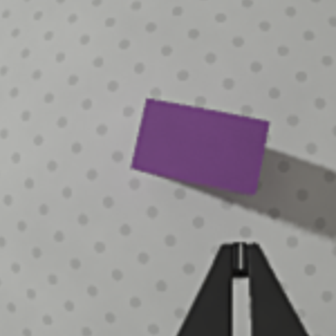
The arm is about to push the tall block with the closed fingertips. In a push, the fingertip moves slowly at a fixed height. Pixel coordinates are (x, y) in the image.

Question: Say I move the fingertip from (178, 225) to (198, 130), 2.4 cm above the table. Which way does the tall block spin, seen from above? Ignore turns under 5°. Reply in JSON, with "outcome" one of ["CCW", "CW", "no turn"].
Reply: {"outcome": "CW"}
